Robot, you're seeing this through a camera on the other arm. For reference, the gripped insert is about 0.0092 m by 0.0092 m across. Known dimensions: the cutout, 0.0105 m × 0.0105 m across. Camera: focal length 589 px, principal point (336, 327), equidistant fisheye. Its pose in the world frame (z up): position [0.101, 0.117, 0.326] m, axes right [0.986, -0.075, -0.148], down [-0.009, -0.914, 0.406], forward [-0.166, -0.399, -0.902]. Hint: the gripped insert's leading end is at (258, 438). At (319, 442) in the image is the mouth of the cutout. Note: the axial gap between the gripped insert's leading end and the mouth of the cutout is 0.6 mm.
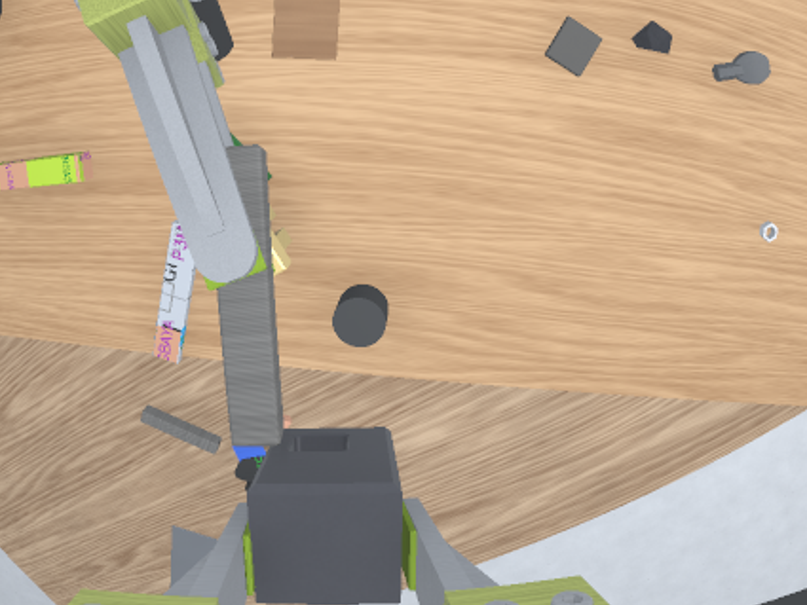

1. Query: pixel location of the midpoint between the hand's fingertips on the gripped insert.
(244, 280)
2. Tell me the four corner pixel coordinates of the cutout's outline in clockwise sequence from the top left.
(294, 434), (347, 433), (346, 450), (288, 450)
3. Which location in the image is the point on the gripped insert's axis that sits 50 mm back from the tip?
(239, 171)
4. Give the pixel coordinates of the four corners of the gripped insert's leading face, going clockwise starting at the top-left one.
(241, 431), (281, 430), (277, 446), (234, 447)
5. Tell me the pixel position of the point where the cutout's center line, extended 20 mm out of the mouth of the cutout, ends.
(315, 337)
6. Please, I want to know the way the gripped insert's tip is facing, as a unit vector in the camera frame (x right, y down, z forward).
[0.05, 0.98, 0.20]
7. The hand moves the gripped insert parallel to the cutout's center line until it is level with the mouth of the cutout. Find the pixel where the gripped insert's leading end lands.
(259, 441)
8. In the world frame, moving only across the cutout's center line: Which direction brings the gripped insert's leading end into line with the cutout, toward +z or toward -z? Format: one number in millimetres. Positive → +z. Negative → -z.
-0.8
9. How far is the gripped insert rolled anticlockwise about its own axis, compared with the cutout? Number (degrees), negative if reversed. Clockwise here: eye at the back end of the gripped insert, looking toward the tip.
2
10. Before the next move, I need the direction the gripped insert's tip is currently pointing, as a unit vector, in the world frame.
[0.00, -0.98, 0.21]
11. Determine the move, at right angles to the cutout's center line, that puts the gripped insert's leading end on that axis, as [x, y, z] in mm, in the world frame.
[11.6, -0.3, -0.8]
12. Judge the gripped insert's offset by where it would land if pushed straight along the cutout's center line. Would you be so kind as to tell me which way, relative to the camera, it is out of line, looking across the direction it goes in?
Away from the camera
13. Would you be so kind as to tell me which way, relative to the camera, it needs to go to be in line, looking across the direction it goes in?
Toward the camera
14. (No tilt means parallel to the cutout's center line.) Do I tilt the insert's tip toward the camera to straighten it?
Yes.
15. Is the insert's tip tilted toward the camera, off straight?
No.
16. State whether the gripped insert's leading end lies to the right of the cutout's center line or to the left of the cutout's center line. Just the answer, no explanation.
Left
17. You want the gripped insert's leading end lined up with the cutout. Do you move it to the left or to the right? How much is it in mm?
Right, 11.4 mm
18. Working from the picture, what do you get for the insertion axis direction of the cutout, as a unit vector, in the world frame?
[0.00, -0.95, 0.30]
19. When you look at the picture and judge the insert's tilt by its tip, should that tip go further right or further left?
The tip should go further left.
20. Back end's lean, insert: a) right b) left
b
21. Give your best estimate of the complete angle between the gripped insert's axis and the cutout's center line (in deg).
6 degrees
